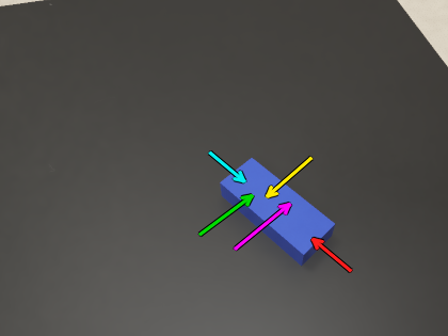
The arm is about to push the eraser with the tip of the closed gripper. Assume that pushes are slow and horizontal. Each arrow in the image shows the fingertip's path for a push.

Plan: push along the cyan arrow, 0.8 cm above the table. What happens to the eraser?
It slides along with almost no turn.
